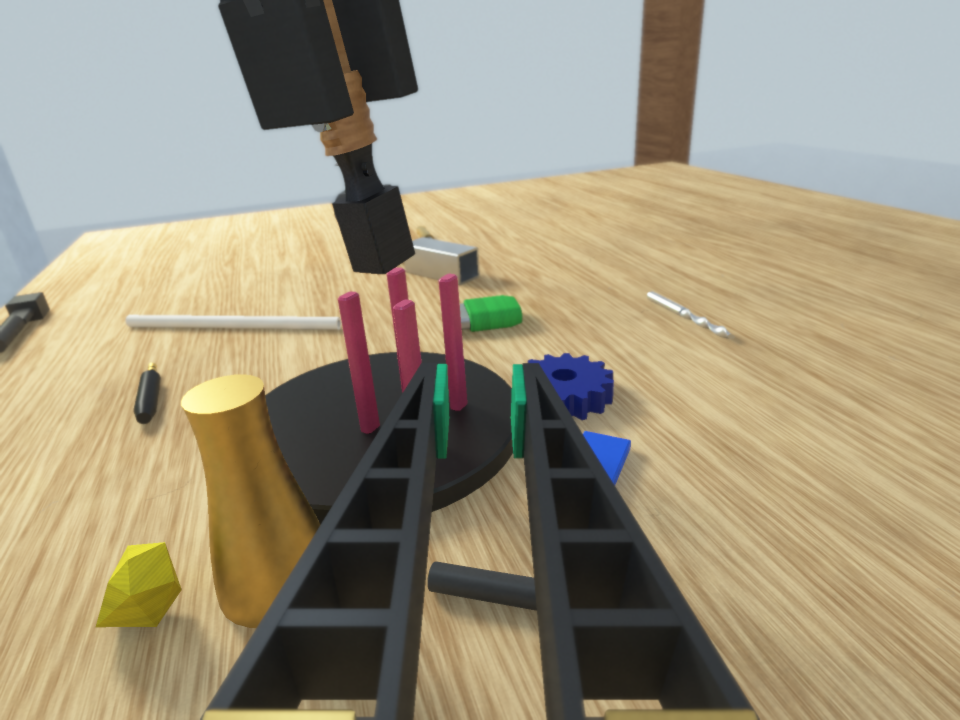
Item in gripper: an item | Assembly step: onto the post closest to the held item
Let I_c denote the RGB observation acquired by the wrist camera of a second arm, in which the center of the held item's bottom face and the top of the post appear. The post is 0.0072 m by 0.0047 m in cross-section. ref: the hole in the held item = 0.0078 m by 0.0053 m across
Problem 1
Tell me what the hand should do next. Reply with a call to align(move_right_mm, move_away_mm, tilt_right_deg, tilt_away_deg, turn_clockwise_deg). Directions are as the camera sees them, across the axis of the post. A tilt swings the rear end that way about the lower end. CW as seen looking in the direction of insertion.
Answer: align(4.0, -2.8, 8, 3, -4)
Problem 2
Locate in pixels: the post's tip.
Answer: (403, 303)
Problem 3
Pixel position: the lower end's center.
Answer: (384, 263)
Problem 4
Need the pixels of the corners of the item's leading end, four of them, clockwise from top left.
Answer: (351, 272), (385, 252), (417, 253), (384, 275)
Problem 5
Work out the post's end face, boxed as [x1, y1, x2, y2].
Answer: [395, 299, 411, 306]
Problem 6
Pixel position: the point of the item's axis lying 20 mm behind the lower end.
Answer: (365, 196)
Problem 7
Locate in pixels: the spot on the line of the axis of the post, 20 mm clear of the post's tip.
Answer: (395, 237)
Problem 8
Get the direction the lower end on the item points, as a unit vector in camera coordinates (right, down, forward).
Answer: [0.18, 0.84, 0.50]
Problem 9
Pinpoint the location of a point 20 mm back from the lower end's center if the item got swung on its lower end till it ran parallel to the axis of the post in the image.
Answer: (375, 194)
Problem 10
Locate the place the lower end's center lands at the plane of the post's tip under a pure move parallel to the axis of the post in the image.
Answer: (390, 301)
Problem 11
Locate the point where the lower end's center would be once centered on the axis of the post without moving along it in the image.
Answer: (398, 264)
